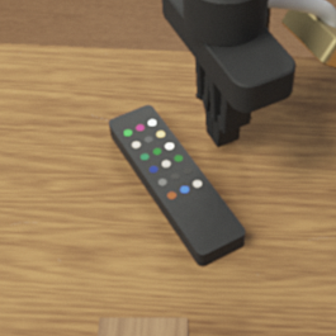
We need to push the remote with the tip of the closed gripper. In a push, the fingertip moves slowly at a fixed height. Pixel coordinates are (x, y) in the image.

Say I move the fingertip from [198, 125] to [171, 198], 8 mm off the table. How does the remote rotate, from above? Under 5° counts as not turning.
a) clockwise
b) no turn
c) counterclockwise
b
